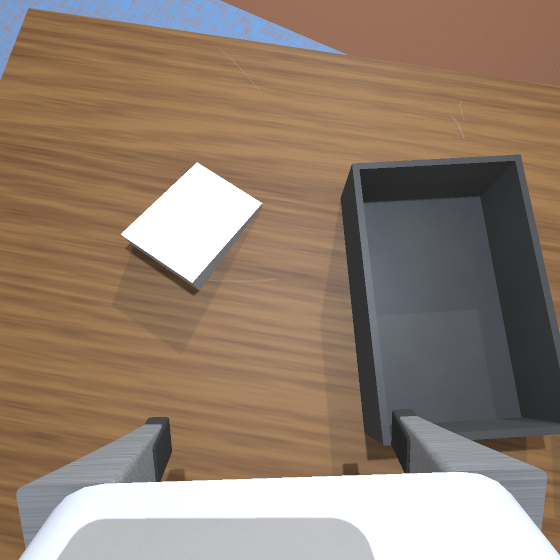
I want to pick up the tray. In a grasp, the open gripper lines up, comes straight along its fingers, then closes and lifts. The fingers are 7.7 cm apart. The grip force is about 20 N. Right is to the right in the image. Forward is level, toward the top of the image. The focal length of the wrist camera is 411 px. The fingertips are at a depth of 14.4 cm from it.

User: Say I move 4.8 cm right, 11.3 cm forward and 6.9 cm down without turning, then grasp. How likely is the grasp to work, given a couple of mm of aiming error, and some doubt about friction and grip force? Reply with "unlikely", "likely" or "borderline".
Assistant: borderline
